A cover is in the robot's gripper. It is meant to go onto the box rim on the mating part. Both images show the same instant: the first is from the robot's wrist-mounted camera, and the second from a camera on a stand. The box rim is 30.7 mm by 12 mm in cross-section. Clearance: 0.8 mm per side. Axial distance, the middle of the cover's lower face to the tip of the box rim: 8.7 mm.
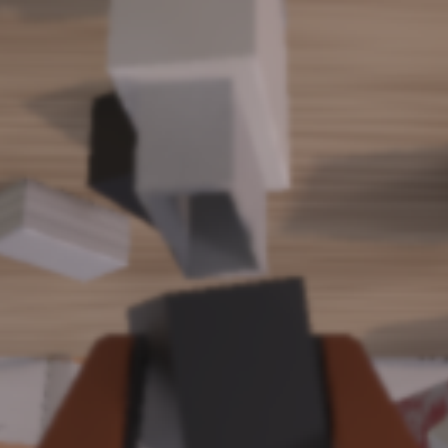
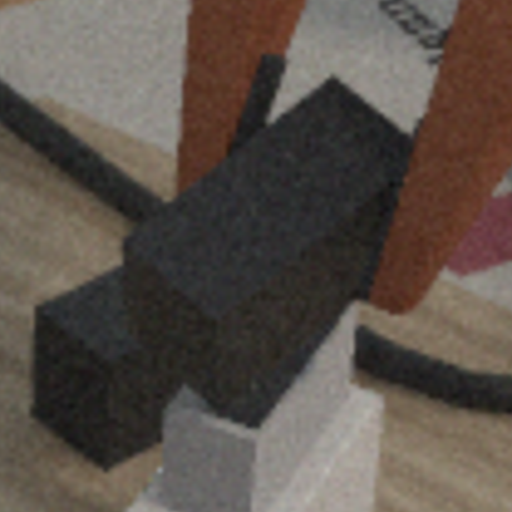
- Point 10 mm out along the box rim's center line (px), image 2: (268, 290)
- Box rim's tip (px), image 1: (207, 236)
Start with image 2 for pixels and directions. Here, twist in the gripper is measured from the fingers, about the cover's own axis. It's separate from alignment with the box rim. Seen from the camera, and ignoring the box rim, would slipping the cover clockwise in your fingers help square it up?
No
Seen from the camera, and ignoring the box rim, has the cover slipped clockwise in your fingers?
Yes
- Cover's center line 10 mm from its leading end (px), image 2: (276, 242)
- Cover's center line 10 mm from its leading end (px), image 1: (214, 372)
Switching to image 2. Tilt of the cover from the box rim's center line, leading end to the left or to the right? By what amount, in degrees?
Right, 3°
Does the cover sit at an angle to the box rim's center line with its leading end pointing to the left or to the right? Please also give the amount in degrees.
Right, 3°
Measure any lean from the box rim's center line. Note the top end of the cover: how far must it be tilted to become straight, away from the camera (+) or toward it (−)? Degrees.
19°
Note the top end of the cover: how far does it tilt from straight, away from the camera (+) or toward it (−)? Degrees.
-19°
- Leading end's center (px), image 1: (204, 293)
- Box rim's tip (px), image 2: (263, 356)
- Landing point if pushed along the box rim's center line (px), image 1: (205, 230)
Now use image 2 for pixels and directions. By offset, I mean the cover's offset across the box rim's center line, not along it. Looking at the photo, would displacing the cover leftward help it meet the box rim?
Yes
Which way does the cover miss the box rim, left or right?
right
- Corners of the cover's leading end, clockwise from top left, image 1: (125, 307), (164, 292), (303, 274), (235, 293)
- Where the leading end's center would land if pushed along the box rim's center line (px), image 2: (271, 347)
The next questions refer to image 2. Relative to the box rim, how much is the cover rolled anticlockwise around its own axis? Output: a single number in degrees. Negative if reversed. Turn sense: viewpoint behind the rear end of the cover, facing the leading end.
-21
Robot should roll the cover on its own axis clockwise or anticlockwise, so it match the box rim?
anticlockwise
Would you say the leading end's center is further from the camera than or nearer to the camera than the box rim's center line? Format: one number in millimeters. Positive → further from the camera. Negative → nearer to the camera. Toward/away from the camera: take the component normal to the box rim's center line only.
2.0
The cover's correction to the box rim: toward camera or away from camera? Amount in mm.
Toward camera, 2.0 mm.
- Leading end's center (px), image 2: (276, 290)
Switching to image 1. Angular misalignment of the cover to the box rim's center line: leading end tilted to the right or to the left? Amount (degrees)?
Left, 8°
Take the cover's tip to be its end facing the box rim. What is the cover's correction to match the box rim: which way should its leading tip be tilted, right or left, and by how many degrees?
Right, 8 degrees
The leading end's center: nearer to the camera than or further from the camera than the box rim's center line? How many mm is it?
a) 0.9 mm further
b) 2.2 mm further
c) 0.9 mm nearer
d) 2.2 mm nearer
d
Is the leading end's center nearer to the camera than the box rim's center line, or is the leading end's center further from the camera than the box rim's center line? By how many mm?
Nearer, 2.2 mm
